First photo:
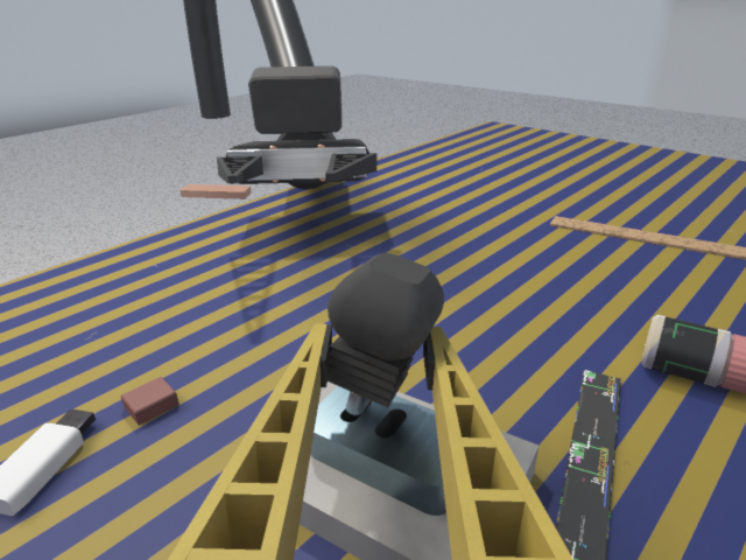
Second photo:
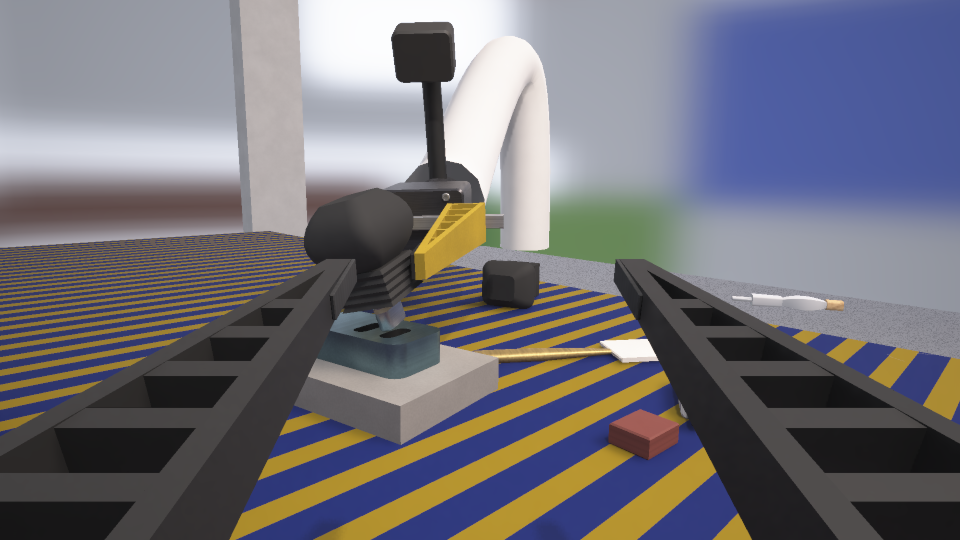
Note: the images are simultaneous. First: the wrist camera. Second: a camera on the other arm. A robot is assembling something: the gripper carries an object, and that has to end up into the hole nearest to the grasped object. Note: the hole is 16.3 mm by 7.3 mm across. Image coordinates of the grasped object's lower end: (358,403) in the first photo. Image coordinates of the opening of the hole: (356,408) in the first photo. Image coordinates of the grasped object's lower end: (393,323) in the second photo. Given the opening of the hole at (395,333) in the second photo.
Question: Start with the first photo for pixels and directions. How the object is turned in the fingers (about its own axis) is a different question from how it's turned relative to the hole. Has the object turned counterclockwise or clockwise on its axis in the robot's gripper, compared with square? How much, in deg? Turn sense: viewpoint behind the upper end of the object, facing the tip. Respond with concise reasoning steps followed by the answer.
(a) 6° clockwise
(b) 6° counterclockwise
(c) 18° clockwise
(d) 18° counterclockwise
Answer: Across its tip, its midline runs from (350,400) to (365,407)
Square in the fingers, that would run from (350,401) to (366,405)
So it's rolled about 18° clockwise
Final answer: c
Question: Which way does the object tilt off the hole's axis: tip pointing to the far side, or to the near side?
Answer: Near side
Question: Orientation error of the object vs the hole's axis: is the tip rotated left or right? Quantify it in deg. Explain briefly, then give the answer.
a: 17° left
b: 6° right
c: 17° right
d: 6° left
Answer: Tip at (358,403)
50 mm back along its center line: (394,284)
If it were straight, that would be at (352,288)
The difference has a component of 43.4 px right
At about 2.97 px/mm, that's 43.4 / 2.97 = 14.6 mm
Its upper end leans asin(14.6 / 50) = 17° that way, so its tip points left
Final answer: a
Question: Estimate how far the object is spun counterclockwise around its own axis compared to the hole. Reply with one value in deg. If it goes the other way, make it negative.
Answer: 12
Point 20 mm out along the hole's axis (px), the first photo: (353,366)
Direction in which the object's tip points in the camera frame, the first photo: [-0.26, 0.89, 0.36]
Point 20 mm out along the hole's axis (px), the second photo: (394,287)
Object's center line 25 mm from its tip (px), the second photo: (374,269)
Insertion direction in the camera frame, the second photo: [-0.01, 0.99, 0.17]
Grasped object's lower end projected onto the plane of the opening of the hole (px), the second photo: (393,332)
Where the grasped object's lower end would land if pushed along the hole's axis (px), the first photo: (358,411)
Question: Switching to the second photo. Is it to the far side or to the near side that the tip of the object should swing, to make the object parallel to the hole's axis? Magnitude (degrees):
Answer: Near side, 3°
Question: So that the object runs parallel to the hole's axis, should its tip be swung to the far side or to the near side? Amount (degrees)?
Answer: Near side, 3°
